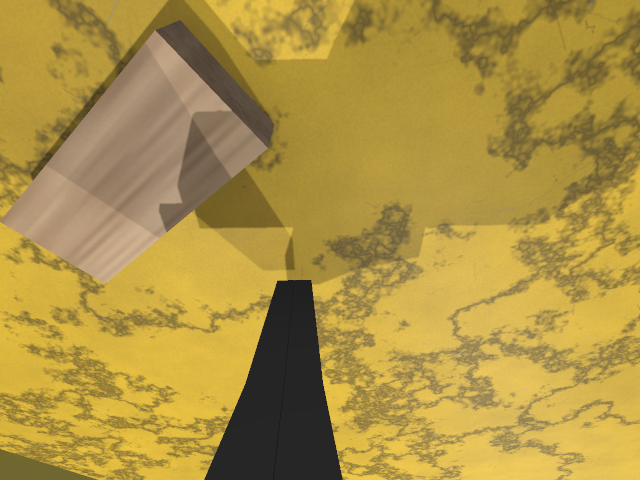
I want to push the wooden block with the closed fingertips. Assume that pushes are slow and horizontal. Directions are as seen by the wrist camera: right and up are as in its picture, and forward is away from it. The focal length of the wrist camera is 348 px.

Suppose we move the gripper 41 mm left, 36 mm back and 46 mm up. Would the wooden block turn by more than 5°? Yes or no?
Yes
